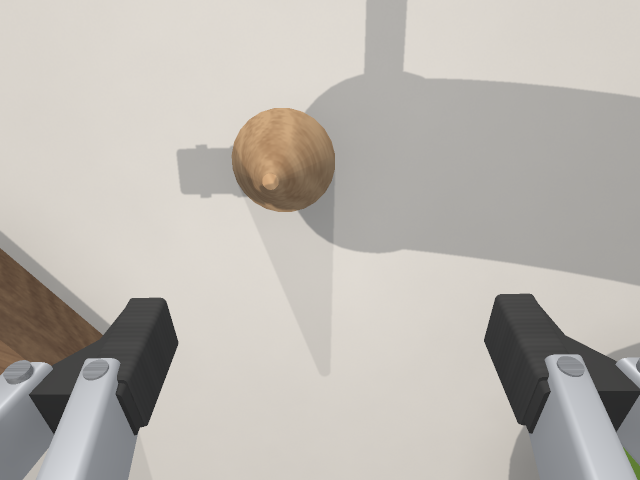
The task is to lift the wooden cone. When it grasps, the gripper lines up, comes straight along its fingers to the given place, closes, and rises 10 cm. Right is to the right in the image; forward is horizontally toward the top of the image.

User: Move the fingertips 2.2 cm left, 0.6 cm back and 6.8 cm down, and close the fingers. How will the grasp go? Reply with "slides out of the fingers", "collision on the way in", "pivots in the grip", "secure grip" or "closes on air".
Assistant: closes on air

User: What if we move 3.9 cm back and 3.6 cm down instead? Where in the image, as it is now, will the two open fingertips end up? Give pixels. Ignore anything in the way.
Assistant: [220, 368] and [437, 366]
